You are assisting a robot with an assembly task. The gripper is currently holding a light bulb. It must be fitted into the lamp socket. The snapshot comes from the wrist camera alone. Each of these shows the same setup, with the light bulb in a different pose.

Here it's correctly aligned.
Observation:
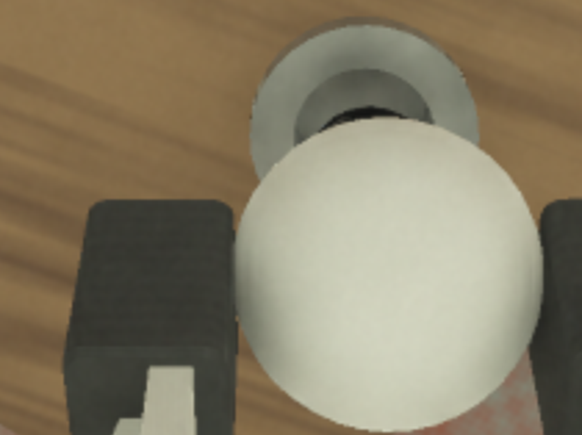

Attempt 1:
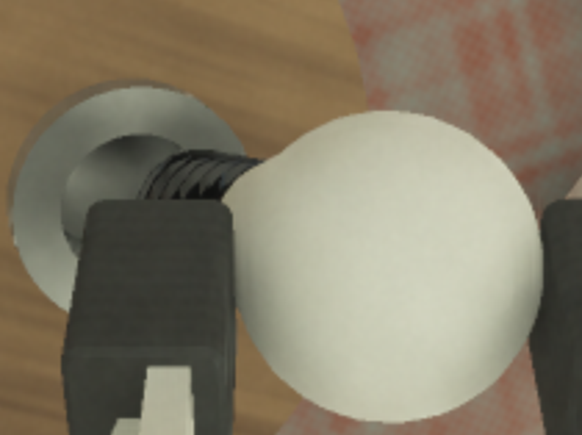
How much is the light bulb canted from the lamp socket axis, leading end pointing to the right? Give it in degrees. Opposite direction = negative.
-21
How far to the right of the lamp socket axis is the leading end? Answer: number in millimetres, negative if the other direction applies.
+3.8
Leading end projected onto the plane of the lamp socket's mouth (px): (179, 206)

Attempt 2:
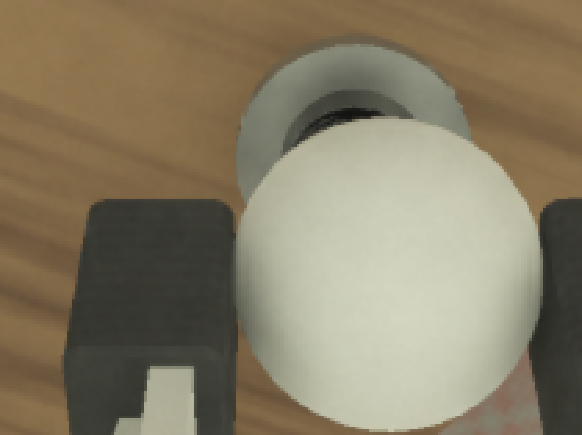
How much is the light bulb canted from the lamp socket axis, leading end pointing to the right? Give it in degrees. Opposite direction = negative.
-3
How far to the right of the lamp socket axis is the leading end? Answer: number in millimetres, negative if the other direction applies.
-0.3
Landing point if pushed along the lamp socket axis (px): (350, 154)

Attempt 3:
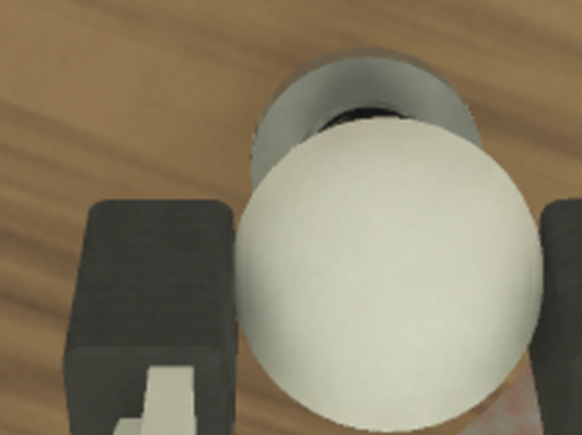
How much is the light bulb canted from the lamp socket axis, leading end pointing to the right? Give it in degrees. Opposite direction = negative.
0
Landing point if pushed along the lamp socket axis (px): (366, 148)
